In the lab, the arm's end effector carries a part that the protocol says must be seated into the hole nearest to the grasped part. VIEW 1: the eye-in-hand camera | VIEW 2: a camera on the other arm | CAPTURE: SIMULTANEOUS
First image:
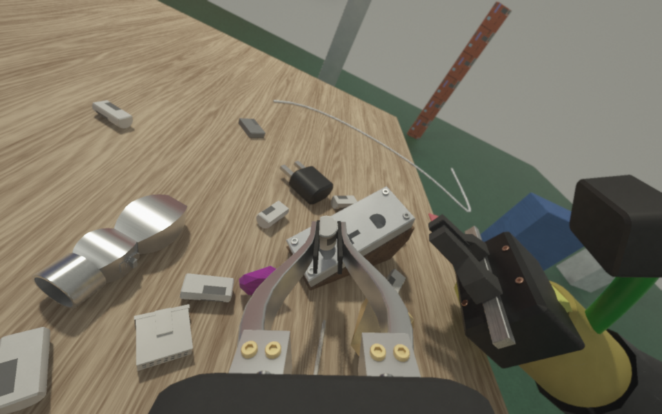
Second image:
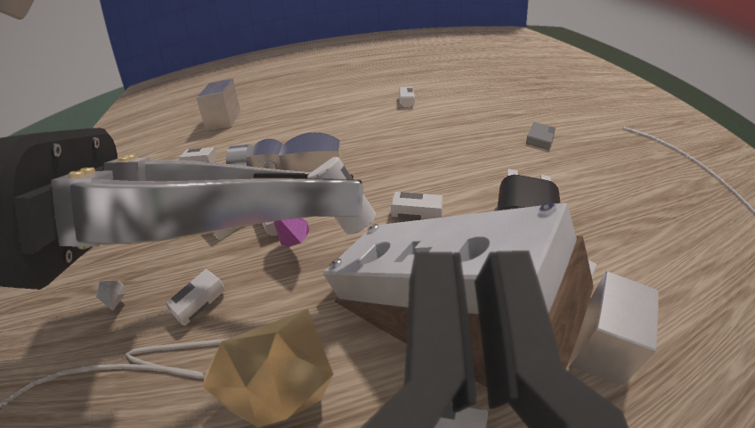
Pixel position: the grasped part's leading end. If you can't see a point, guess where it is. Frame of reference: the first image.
(326, 241)

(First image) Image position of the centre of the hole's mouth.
(325, 250)

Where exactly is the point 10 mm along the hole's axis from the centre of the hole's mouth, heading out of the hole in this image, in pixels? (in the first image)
(324, 245)

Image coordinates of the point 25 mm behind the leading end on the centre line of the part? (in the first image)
(326, 228)

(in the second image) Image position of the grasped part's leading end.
(361, 223)

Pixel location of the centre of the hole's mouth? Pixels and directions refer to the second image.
(373, 252)

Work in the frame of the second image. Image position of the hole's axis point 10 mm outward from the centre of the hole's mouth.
(362, 233)

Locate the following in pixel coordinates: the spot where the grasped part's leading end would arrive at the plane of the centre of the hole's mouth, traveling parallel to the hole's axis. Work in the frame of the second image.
(377, 251)

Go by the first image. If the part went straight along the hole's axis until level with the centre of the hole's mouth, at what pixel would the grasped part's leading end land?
(327, 248)

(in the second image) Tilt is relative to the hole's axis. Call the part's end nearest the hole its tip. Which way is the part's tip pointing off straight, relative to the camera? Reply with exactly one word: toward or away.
away

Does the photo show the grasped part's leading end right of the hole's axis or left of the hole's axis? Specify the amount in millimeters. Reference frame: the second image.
right, 1.6 mm

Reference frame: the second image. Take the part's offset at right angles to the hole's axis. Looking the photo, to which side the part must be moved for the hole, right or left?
Left

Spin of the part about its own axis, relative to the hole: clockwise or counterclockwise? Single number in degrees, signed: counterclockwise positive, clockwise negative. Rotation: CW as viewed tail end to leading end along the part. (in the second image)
-32

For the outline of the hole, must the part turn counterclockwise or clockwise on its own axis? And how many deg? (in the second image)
counterclockwise, 32 degrees

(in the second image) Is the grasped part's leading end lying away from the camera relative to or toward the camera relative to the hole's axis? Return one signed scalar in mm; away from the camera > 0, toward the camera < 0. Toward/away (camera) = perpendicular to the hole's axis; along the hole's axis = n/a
-1.1

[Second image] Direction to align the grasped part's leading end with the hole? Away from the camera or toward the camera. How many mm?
away, 1.1 mm
